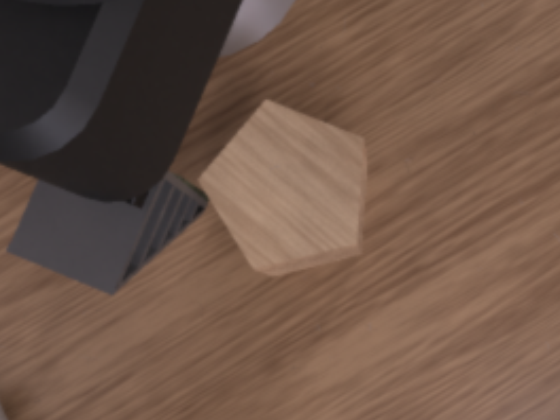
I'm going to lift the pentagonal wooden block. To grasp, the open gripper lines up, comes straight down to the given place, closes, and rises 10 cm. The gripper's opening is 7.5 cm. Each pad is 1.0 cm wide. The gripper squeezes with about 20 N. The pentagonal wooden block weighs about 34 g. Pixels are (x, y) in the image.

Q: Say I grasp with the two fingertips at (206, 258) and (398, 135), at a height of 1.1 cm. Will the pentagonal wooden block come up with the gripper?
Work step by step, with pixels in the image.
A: Way in: clear.
The fingers overlap it by 2.3 cm from their tips.
Width at the pads: 4.7 cm
Once gripped, the pads press on it head-on.
Weight: about 34 g
Center of mass: (295, 196), 0.3 cm horizontally from the middle of where it's gripped
The pads can hold that.
Answer: Yes
